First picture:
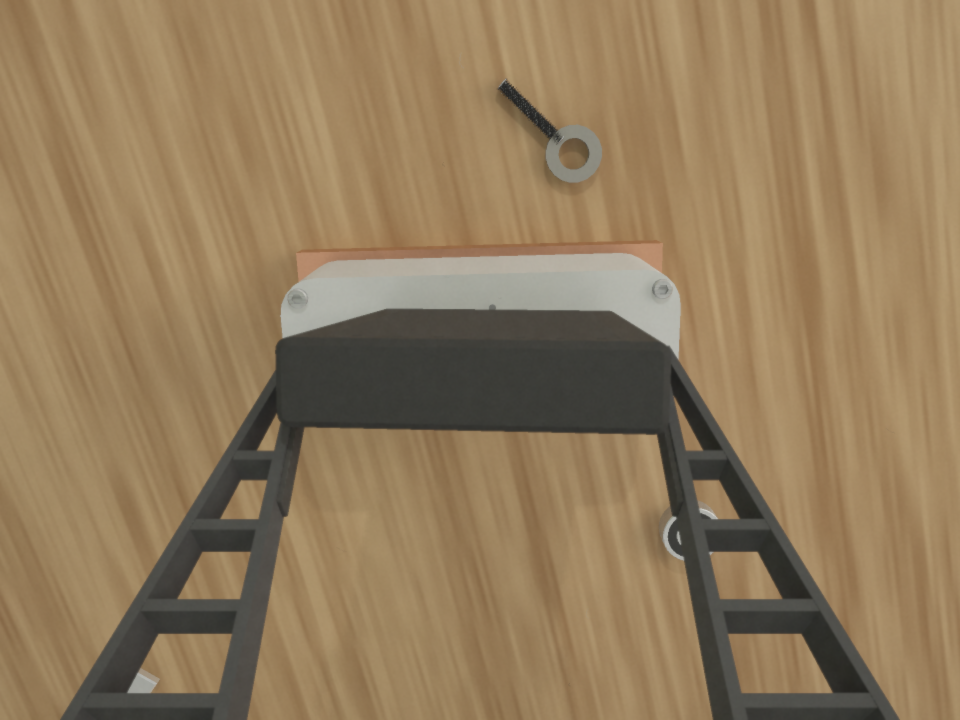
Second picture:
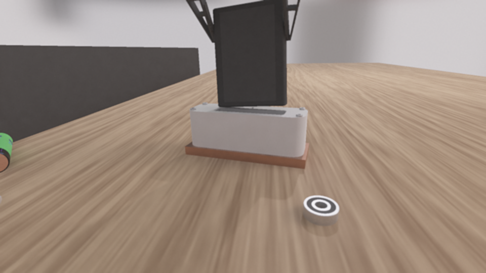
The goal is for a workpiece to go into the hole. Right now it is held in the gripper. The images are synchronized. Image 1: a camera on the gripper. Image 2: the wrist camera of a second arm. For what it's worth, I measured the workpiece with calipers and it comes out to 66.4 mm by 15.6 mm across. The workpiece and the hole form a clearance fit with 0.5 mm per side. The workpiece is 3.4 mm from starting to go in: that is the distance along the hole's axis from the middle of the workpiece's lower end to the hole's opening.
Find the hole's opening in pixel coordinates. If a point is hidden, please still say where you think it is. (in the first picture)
(493, 348)
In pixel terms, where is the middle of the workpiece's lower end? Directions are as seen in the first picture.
(497, 336)
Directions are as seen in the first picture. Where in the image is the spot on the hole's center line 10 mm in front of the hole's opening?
(493, 357)
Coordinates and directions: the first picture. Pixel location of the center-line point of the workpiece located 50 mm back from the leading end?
(485, 357)
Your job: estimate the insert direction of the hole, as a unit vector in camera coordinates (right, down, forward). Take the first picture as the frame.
[0.00, -0.26, 0.97]
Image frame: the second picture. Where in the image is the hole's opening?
(249, 110)
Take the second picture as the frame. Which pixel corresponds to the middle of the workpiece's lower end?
(251, 106)
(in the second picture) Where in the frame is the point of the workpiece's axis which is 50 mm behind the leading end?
(250, 52)
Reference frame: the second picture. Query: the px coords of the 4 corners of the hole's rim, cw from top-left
(213, 110), (220, 106), (286, 110), (283, 114)
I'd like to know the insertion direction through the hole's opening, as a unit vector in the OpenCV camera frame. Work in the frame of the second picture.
[0.02, 0.94, 0.33]
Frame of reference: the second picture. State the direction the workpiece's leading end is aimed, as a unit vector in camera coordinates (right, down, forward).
[0.04, 0.98, 0.18]
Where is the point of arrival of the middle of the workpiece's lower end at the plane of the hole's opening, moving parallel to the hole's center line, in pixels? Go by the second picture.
(251, 109)
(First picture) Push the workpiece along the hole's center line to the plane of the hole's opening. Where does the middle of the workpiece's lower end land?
(497, 334)
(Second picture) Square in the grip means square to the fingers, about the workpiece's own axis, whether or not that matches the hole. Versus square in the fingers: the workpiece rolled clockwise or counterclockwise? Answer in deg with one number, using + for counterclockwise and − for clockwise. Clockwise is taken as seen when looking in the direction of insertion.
-0.3
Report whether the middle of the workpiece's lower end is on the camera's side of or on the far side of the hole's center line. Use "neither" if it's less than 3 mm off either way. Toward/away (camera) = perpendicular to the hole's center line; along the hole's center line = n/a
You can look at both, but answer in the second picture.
far side
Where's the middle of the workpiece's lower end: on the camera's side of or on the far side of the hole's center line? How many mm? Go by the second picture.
far side, 3.8 mm
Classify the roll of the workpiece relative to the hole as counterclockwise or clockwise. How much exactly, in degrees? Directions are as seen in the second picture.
clockwise, 1.5°
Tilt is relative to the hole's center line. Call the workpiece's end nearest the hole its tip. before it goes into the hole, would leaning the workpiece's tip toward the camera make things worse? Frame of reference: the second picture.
yes
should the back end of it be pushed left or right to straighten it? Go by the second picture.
right
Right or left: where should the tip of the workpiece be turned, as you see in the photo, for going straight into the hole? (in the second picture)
left
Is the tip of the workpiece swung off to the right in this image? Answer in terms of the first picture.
Yes.
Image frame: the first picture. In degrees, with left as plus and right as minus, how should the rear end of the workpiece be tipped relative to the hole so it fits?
-4.3°
